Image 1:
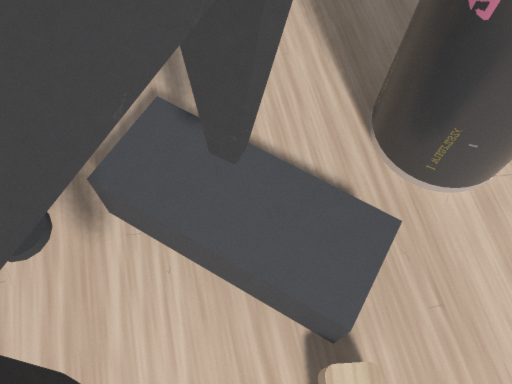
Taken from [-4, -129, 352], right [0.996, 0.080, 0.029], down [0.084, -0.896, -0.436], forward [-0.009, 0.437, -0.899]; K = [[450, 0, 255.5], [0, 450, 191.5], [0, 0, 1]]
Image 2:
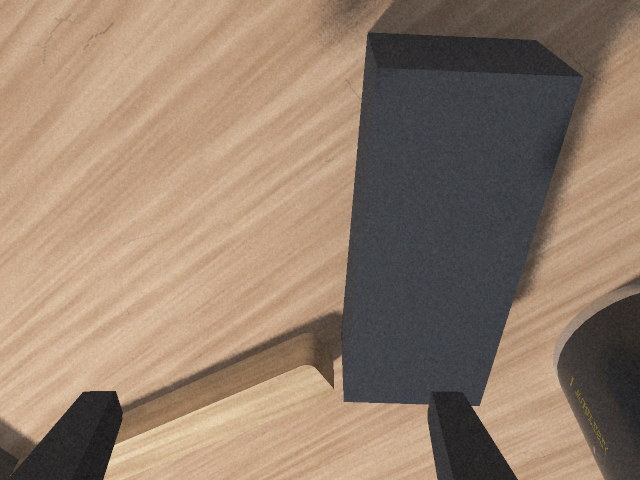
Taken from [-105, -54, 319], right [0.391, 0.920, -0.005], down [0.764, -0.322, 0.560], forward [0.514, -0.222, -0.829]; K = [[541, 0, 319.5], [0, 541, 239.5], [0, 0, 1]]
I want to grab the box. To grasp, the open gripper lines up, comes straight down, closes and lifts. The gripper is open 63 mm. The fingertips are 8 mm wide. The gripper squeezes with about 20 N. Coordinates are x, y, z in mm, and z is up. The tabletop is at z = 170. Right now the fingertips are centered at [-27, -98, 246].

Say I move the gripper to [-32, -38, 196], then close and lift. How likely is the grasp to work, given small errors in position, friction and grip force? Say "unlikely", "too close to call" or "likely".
too close to call
